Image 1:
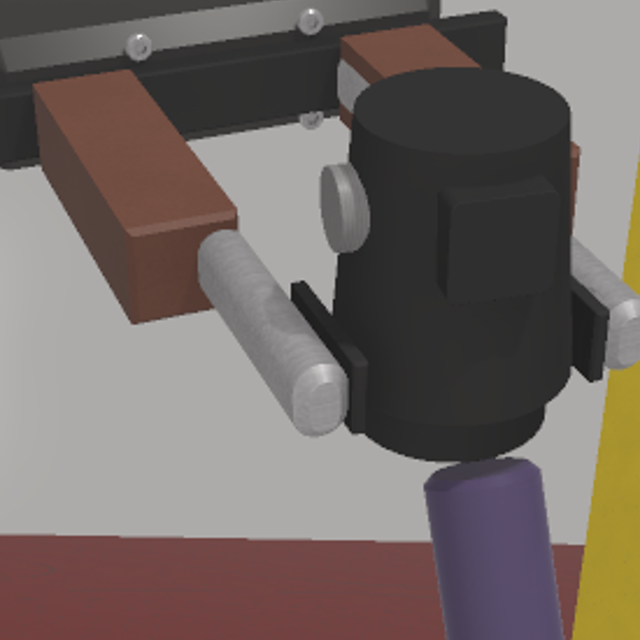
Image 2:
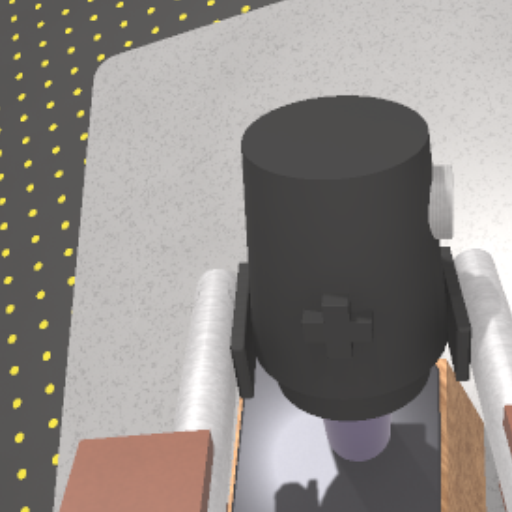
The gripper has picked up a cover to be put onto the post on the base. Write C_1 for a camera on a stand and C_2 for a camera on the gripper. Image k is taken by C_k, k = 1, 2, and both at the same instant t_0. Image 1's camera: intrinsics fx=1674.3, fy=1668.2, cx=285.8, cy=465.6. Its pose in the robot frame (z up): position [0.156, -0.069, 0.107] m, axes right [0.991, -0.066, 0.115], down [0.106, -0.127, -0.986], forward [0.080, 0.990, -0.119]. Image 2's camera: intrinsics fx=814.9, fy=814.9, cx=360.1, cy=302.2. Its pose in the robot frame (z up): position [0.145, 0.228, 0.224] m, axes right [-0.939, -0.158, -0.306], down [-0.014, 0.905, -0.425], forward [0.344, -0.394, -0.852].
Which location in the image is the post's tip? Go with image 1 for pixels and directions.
(480, 468)
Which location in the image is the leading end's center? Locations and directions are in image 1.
(446, 407)
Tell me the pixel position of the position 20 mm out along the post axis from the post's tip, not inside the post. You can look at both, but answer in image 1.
(461, 333)
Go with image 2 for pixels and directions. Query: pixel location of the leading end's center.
(353, 366)
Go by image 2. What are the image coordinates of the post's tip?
(349, 345)
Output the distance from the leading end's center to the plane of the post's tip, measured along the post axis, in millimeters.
9 mm
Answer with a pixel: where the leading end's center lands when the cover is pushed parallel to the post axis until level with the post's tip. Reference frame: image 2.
(355, 382)
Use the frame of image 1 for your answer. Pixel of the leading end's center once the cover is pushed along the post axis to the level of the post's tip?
(454, 463)
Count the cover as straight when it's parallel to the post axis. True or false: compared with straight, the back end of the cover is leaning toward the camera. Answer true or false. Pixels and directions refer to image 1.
true
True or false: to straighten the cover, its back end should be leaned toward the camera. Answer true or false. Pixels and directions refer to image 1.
false
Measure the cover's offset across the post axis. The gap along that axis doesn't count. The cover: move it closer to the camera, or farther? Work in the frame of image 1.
Closer
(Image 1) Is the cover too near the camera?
No
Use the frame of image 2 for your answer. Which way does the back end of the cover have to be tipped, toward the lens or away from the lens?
Toward the lens
